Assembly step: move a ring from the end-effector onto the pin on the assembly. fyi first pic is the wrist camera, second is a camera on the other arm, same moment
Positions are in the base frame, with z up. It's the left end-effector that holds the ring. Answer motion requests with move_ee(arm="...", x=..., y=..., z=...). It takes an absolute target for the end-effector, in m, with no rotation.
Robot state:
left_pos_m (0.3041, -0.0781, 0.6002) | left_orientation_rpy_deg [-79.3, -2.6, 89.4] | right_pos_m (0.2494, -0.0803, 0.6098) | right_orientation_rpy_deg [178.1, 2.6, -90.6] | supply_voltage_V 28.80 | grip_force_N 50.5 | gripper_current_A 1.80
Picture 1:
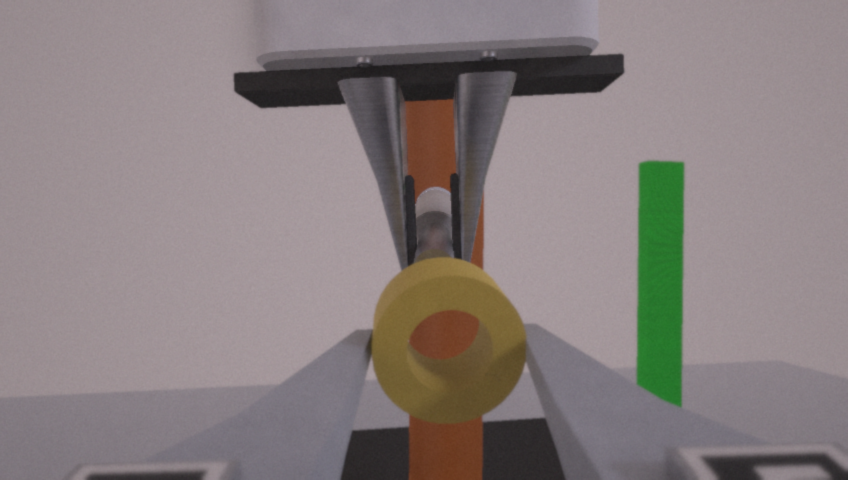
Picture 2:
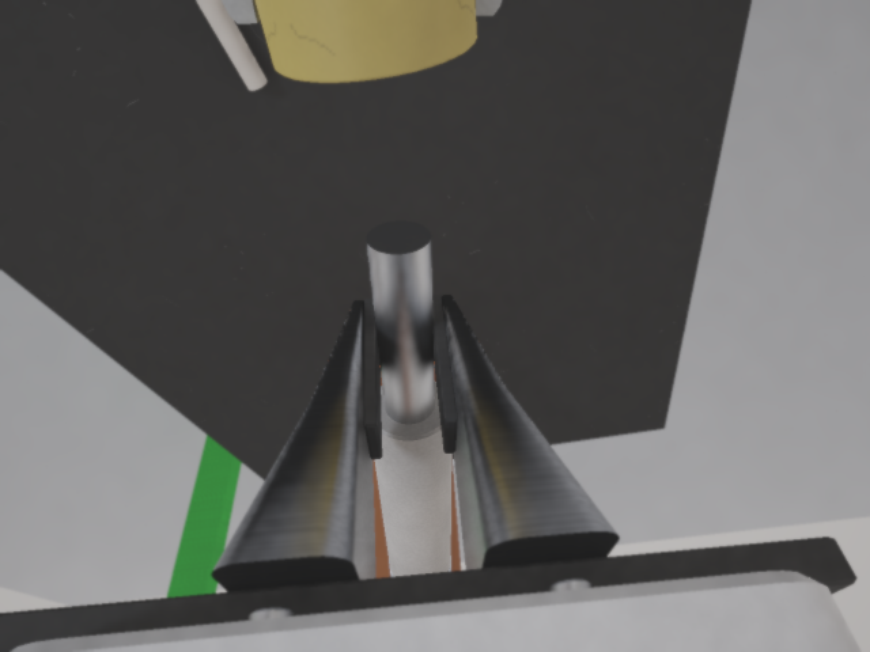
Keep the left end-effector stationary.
move_ee(arm="left", x=0.3041, y=-0.0781, z=0.6002)
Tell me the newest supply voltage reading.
28.80 V
